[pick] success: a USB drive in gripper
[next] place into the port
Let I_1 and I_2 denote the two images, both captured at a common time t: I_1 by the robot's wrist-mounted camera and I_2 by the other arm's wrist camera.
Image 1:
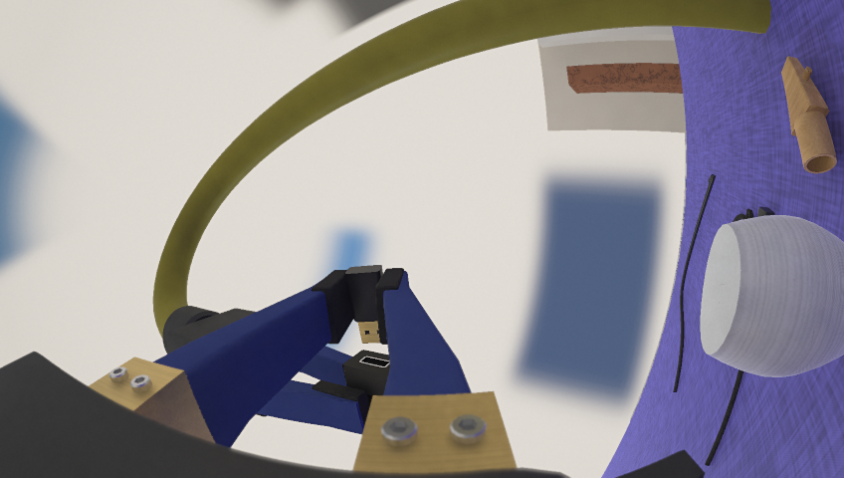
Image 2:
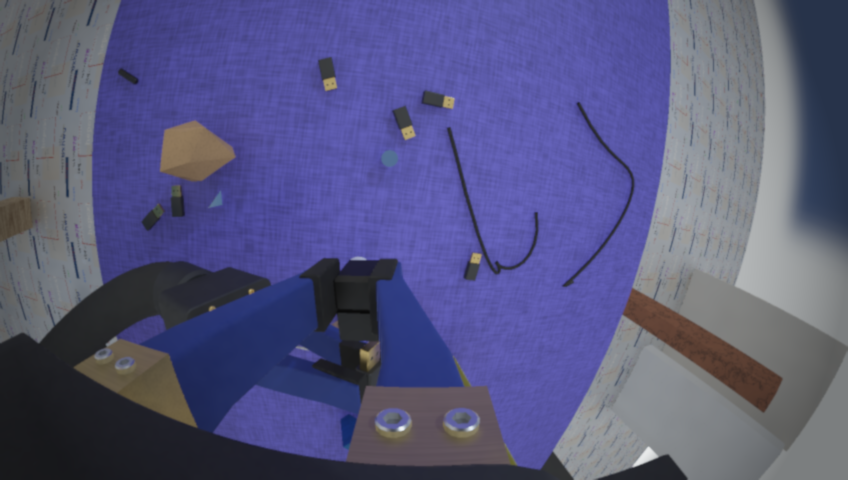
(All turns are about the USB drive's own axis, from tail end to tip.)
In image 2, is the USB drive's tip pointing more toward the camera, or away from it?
Toward

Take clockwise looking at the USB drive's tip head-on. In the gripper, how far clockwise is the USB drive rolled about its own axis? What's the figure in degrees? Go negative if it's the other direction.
0

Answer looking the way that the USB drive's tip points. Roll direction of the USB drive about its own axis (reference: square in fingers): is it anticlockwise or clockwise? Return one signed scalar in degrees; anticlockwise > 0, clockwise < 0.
0
